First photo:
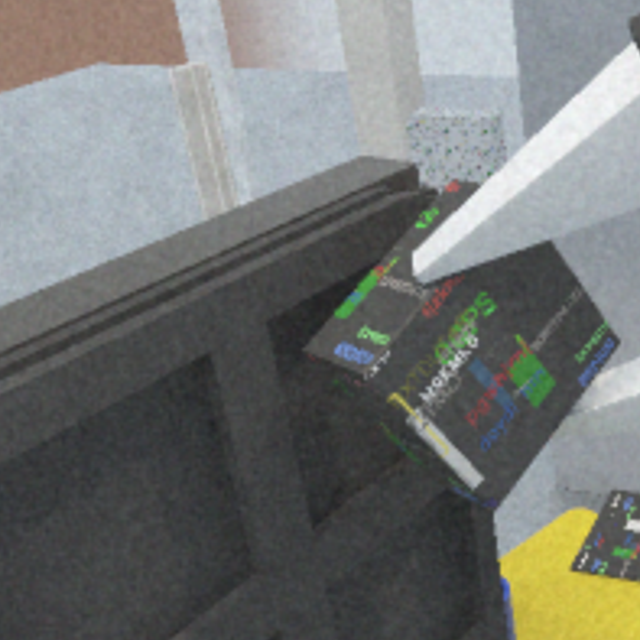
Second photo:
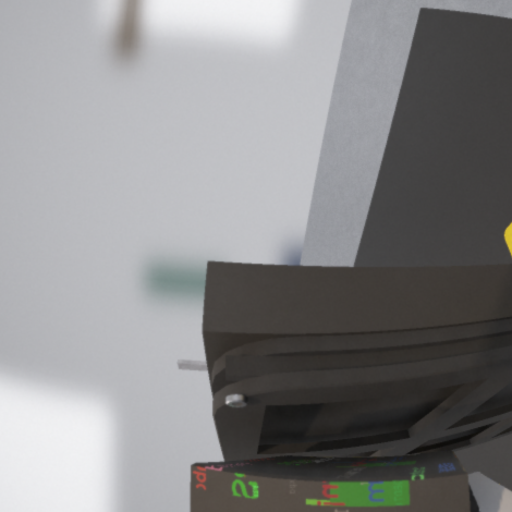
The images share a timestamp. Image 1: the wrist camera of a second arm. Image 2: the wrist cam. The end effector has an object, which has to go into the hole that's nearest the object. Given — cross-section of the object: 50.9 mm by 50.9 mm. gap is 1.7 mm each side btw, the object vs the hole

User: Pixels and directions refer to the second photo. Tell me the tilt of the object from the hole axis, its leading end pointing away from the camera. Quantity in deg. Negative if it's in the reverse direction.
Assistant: -13
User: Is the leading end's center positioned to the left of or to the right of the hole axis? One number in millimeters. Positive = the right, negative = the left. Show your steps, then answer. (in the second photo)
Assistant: Leading end at [347, 464], hole at [358, 429]
Gap along the axis ≈ 11.8 mm
Pushed straight in, it lands at [338, 420]
Its miss has a component of 17.6 px to the left
Scale that way ≈ 3.83 px/mm
Offset = 17.6 / 3.83 = 4.6 mm
So: -4.6
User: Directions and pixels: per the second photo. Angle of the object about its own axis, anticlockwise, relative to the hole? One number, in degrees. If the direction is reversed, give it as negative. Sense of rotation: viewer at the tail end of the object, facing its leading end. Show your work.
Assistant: Across its leading end, its midline runs from [251, 459] to [455, 457]
Matched to the hole, that would run from [239, 462] to [441, 454]
So it's rolled about 28° anticlockwise
So: 28
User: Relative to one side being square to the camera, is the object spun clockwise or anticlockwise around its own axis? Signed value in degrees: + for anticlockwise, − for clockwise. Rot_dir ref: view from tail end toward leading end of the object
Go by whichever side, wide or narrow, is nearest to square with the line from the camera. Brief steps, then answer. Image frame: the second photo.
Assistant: Across its leading end, its midline runs from [251, 459] to [455, 457]
Square to the camera, that would run from [243, 460] to [451, 455]
So it's rolled about 13° anticlockwise
So: 13
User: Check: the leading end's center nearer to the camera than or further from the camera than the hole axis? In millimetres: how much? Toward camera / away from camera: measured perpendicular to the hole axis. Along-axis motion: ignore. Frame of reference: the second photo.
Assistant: nearer, 13.7 mm
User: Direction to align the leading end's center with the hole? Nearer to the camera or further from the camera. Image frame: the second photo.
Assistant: further
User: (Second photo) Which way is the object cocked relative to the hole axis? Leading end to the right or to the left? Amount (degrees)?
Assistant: right, 10°
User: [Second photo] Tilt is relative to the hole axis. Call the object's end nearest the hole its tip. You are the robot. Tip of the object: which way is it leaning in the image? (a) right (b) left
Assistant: a
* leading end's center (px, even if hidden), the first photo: [443, 335]
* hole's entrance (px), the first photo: [375, 380]
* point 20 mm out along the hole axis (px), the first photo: [445, 397]
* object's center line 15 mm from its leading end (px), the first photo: [483, 349]
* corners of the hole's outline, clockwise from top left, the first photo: [265, 320], [432, 230], [459, 425], [314, 539]
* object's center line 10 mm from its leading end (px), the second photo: [349, 503]
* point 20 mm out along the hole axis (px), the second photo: [373, 495]
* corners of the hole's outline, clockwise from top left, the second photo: [265, 405], [488, 377], [410, 437], [256, 454]
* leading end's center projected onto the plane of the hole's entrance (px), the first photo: [402, 326]
